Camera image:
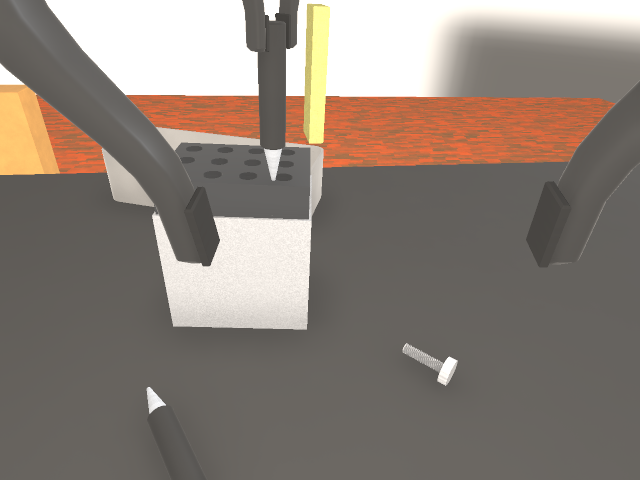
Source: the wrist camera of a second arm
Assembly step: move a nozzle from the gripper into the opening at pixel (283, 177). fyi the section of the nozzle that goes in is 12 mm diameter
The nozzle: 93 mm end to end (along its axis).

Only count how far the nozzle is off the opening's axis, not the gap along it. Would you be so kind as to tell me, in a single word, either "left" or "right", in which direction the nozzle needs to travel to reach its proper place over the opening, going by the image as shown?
right

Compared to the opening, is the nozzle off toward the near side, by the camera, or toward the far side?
Toward the near side, 7.7 mm.
